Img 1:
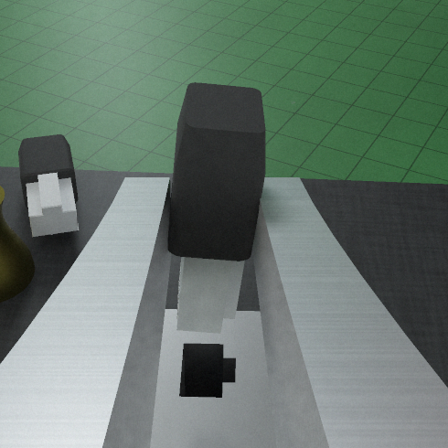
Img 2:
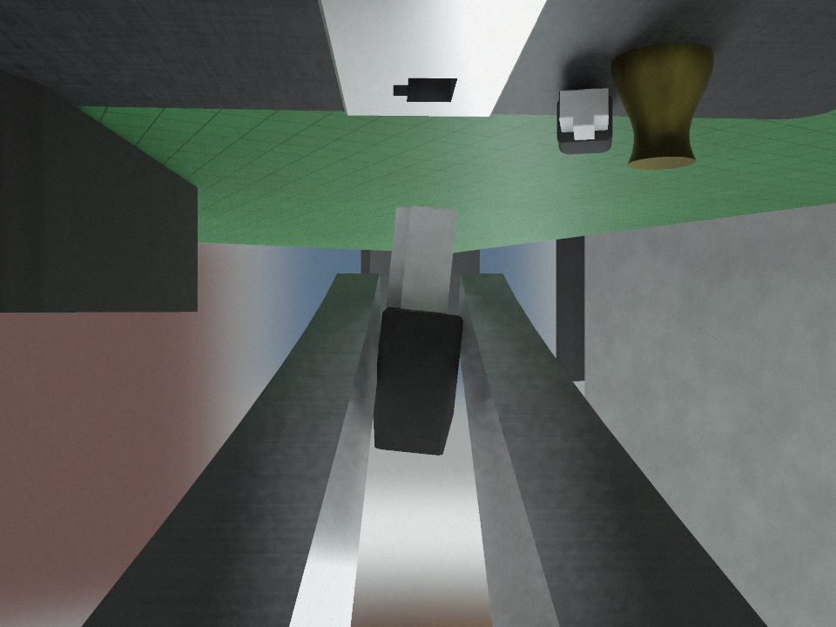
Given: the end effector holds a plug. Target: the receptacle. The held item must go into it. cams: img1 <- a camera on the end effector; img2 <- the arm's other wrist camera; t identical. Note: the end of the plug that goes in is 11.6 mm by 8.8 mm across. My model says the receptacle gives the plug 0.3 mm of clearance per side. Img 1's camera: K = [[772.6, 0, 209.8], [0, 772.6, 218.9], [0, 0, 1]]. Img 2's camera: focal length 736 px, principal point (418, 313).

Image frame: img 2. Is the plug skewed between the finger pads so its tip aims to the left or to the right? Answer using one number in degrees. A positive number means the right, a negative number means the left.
+6
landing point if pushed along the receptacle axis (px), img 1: (200, 389)
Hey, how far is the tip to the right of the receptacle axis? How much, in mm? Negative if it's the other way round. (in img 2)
+0.4
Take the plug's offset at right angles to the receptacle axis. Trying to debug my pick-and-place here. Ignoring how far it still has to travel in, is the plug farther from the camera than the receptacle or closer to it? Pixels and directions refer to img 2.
Closer
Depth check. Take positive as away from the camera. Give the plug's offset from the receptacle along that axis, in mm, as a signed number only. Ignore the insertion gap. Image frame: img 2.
-4.5
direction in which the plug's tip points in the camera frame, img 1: [-0.10, 0.80, 0.59]
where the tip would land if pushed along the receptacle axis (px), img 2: (433, 81)
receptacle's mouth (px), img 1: (202, 369)
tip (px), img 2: (433, 212)
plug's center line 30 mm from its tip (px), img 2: (412, 411)
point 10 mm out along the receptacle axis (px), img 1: (201, 328)
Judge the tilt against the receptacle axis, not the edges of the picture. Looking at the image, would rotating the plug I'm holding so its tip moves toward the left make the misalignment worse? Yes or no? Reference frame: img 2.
No
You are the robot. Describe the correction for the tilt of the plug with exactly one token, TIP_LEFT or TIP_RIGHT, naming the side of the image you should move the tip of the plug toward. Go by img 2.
TIP_LEFT
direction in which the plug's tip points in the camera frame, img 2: [0.10, -0.99, -0.02]
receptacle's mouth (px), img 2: (430, 90)
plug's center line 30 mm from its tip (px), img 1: (220, 139)
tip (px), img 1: (198, 306)
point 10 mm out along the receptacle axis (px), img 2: (430, 155)
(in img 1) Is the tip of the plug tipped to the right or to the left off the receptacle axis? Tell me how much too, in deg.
left, 6°
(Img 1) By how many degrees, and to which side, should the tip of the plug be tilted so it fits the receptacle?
6° to the right
